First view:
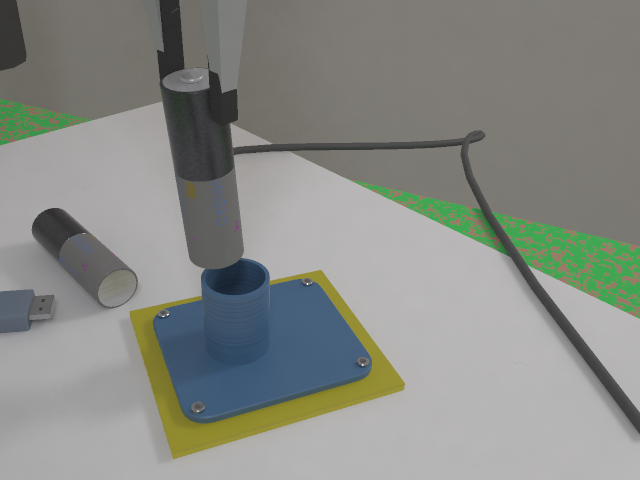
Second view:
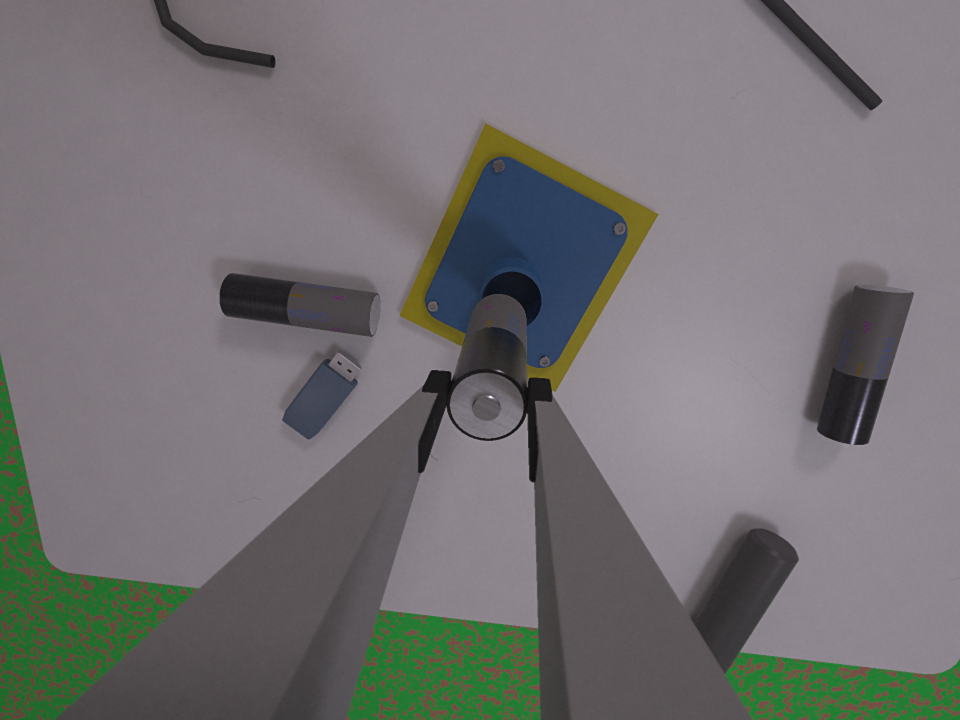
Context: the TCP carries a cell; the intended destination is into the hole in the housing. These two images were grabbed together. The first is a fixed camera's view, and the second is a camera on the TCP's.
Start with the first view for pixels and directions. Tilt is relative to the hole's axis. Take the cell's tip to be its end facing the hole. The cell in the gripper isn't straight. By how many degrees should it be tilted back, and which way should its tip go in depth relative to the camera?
3°, tip toward the camera
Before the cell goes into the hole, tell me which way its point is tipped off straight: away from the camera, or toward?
Away
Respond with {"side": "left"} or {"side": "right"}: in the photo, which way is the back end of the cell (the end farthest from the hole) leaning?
{"side": "left"}
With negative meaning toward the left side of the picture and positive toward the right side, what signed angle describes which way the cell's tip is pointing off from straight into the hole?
+4°
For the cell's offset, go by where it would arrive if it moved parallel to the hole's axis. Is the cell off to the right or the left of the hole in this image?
The left
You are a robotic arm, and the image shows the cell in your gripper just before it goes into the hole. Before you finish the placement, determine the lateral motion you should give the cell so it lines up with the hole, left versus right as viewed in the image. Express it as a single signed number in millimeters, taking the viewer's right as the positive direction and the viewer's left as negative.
+7 mm
